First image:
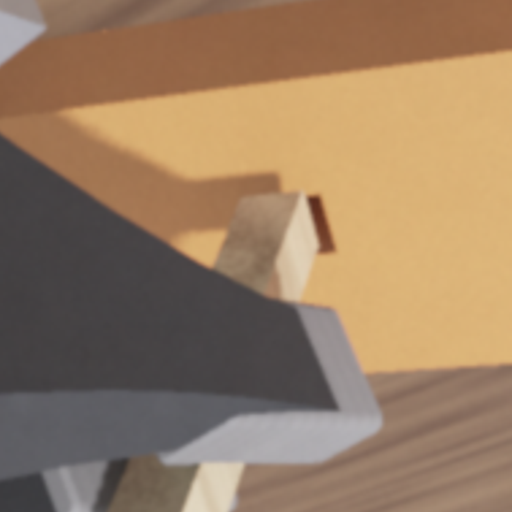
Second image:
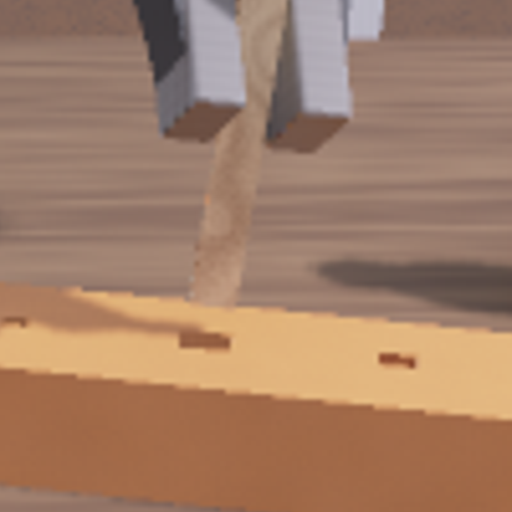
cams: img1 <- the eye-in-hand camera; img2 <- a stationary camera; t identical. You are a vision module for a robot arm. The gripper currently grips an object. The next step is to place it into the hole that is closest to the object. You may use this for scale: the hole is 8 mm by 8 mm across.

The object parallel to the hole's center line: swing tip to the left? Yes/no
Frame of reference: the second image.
no
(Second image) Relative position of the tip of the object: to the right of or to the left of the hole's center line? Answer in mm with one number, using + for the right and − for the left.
0.4
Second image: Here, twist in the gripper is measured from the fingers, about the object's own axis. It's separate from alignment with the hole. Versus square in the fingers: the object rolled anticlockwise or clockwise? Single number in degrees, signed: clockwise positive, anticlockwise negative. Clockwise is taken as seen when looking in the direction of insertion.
25
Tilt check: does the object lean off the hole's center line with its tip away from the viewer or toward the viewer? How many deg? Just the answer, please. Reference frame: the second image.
3 degrees toward
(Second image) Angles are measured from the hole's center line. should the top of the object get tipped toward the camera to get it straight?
yes
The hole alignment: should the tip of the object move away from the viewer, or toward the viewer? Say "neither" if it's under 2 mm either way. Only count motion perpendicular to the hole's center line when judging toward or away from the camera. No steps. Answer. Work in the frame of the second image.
toward
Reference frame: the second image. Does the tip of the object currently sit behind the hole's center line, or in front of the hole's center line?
behind
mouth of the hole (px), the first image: (295, 227)
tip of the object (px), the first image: (279, 221)
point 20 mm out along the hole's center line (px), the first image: (254, 335)
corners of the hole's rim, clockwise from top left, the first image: (253, 200), (320, 193), (337, 253), (271, 259)
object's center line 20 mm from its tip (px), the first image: (239, 326)
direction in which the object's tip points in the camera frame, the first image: [0.20, -0.63, 0.75]
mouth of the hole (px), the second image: (205, 340)
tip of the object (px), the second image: (212, 300)
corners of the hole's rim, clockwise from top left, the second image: (179, 329), (231, 335), (231, 352), (178, 346)
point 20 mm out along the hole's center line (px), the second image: (221, 216)
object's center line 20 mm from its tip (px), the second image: (233, 175)
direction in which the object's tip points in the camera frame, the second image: [-0.08, 0.91, 0.40]
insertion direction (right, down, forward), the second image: [-0.04, 0.90, 0.43]
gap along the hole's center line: 5.2 mm
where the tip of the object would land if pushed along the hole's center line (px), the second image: (208, 332)
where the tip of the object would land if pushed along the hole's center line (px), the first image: (290, 195)
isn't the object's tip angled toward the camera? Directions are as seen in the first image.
no
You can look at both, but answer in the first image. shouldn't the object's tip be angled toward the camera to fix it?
yes
